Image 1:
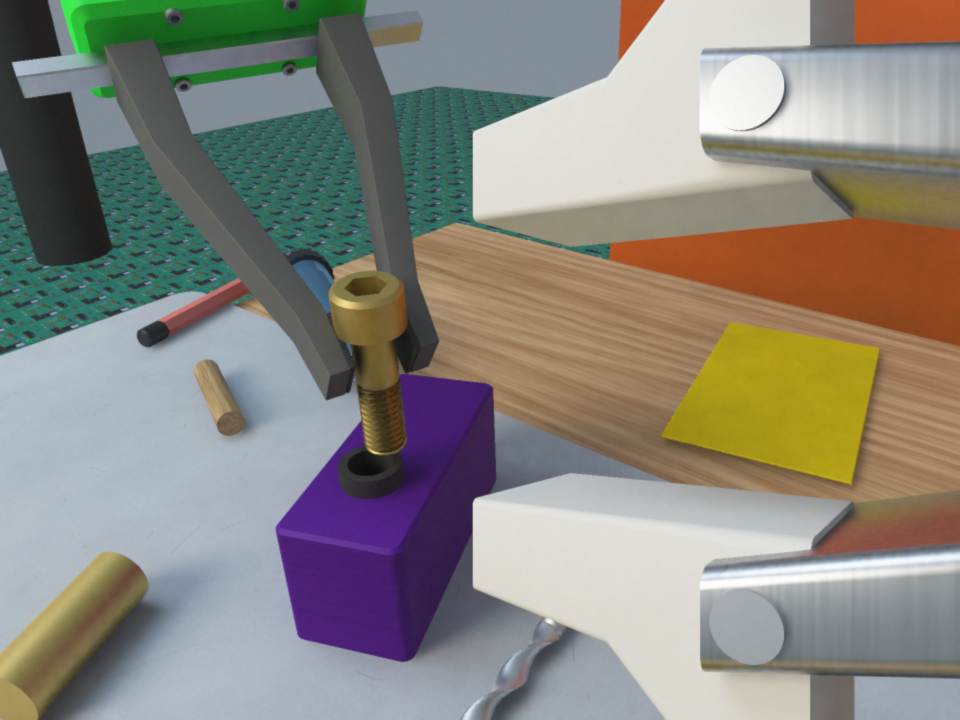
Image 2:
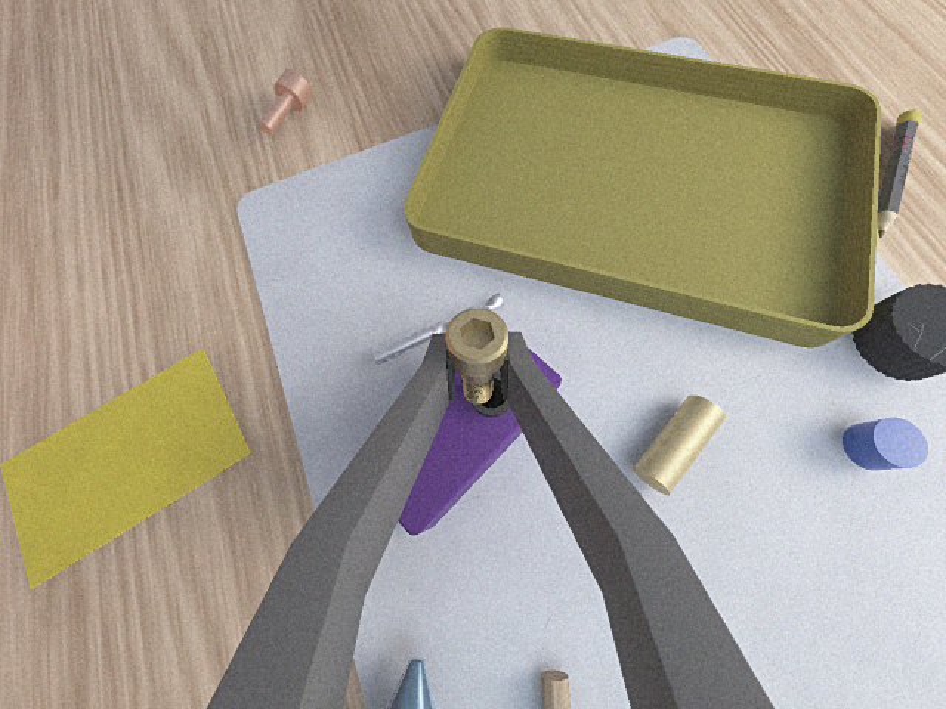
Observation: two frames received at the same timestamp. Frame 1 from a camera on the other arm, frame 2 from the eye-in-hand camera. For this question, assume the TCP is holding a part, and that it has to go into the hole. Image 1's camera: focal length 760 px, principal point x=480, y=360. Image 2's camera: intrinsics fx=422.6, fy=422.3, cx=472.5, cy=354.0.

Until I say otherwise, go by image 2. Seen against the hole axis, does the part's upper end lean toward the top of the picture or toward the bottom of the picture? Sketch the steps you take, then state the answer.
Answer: Lower end at x=477, y=390
50 mm back along its center line: x=477, y=333
If it were straight, that would be at x=469, y=349
The difference has a component of 16.3 px toward the top of the picture
At about 3.24 px/mm, that's 16.3 / 3.24 = 5.0 mm
Its upper end leans asin(5.0 / 50) = 6° that way, so its lower end points toward the bottom of the picture
So: Up
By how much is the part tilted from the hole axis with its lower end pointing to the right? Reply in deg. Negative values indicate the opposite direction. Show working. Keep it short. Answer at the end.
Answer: Lower end at x=477, y=390
50 mm back along its center line: x=477, y=333
If it were straight, that would be at x=469, y=349
The difference has a component of 7.6 px to the right
At about 3.45 px/mm, that's 7.6 / 3.45 = 2.2 mm
Its upper end leans asin(2.2 / 50) = 3° that way, so its lower end points to the left
So: -3
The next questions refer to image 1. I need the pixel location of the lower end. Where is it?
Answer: x=386, y=442
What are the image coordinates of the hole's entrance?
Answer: x=370, y=462
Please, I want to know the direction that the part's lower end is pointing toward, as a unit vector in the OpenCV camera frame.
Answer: [0.03, 0.83, 0.56]
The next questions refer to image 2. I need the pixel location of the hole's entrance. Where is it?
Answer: x=491, y=392
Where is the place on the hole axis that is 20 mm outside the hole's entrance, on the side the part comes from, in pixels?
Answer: x=490, y=380
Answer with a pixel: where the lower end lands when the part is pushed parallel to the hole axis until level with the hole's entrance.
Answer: x=478, y=393
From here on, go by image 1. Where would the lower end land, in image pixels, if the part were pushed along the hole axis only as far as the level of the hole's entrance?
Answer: x=387, y=456
